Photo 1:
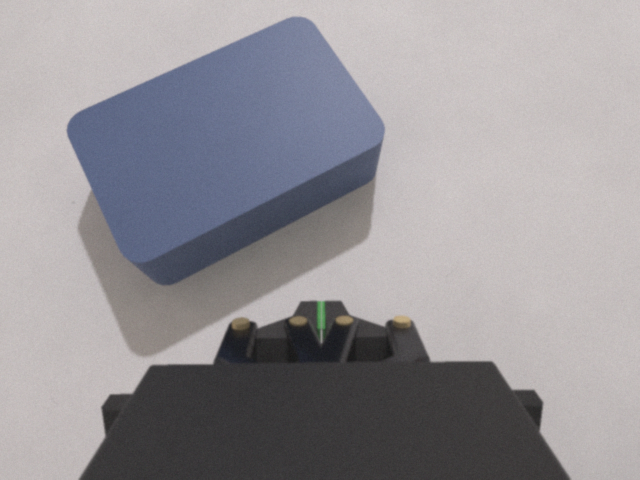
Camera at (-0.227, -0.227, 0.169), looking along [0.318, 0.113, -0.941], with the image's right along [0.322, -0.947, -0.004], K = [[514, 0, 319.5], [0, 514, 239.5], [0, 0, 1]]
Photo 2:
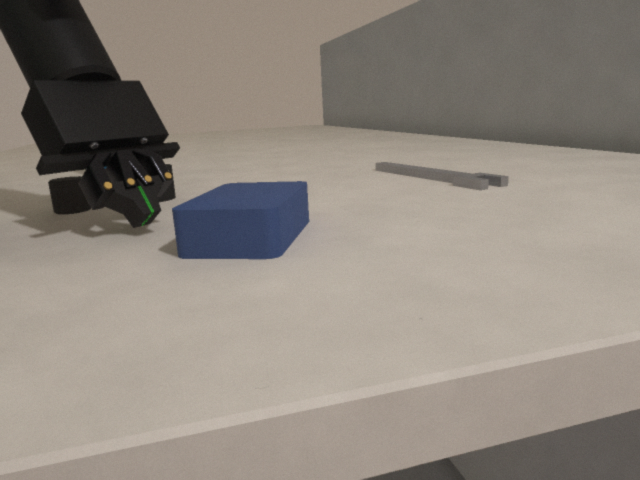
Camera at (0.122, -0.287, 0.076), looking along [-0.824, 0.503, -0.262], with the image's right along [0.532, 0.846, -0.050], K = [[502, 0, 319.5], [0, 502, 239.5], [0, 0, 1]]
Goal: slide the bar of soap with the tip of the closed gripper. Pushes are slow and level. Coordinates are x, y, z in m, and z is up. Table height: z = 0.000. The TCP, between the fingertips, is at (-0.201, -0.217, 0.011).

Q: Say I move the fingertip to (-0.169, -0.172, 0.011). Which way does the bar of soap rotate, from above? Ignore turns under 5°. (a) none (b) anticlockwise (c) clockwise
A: c

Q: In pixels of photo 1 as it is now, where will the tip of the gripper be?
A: (224, 194)

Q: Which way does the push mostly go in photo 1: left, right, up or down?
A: up

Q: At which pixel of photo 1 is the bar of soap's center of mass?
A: (232, 149)
